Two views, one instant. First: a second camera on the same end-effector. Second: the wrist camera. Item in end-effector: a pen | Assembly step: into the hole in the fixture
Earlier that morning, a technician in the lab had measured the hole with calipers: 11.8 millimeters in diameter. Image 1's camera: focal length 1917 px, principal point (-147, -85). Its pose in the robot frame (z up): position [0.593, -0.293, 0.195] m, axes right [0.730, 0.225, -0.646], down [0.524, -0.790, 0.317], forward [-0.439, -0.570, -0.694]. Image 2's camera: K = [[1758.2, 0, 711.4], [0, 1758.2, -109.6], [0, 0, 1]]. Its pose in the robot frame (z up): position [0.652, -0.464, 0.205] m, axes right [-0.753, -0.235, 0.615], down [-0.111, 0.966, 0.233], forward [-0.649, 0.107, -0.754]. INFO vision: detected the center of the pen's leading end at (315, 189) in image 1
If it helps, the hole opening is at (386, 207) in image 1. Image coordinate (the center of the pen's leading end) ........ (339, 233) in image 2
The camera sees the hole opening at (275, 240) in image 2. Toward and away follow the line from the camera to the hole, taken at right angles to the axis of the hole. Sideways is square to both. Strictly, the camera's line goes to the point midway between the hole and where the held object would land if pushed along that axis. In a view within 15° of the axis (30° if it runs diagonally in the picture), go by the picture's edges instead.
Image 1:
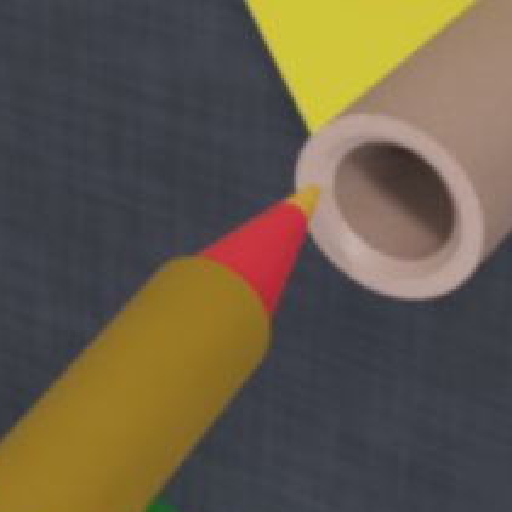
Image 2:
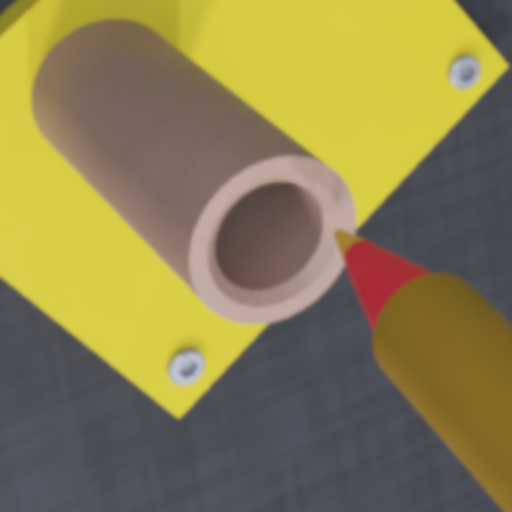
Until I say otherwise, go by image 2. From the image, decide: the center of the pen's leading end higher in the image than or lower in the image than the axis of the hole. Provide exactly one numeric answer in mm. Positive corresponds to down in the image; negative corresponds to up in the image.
-4.6

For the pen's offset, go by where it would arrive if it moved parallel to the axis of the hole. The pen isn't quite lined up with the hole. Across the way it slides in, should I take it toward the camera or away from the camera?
toward

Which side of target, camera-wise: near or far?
Far.

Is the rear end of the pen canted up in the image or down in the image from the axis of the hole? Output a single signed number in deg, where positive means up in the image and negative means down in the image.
-3.6

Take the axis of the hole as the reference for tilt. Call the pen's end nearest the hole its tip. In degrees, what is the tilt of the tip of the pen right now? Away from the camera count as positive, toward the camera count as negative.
+4.2°

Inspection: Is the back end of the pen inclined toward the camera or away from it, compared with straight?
The back end is inclined 4.2° toward the camera.

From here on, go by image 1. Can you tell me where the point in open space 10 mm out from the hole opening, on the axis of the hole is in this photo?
(334, 256)

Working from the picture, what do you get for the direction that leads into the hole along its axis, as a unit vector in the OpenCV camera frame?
[0.65, -0.32, 0.69]

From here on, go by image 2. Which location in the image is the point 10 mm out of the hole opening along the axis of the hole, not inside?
(319, 280)

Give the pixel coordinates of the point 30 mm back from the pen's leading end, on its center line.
(463, 365)

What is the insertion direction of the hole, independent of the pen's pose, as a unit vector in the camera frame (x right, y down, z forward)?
[-0.61, -0.23, 0.75]

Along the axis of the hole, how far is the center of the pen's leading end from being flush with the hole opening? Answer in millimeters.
2.0 mm

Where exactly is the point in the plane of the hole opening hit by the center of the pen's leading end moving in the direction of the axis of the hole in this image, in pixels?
(330, 226)

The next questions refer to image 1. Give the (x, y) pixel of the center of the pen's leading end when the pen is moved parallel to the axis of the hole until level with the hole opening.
(325, 180)

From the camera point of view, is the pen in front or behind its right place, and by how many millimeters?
Behind, 2.9 mm
